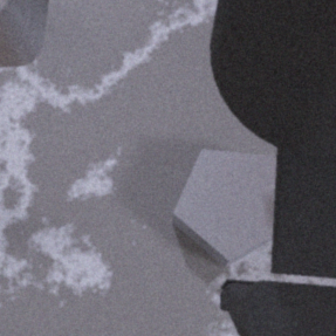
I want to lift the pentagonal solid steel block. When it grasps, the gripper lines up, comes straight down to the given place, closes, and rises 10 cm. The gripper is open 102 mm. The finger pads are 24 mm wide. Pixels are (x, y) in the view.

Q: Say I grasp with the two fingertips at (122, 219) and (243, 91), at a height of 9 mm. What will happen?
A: It slips out as the fingers close.
